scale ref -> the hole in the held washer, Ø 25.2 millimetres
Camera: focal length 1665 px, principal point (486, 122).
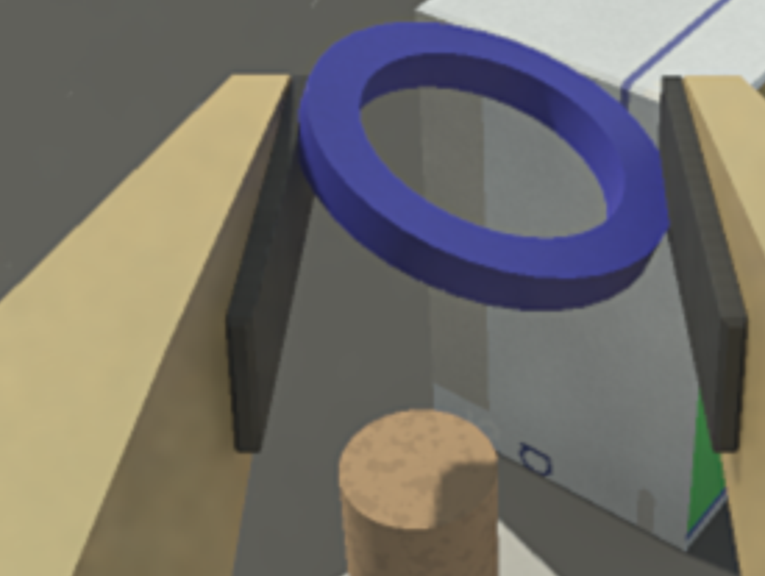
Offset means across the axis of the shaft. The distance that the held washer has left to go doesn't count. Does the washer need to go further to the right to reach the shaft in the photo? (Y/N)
N

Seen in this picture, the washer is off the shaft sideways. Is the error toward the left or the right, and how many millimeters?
Toward the right, 7 mm

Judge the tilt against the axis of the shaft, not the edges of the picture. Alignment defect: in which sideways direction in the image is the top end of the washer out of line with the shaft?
Right

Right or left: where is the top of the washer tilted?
right

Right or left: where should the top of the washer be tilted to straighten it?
left

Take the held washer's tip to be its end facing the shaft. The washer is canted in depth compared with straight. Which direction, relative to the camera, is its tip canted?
Away from the camera

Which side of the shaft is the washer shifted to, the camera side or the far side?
The far side, 5 mm.
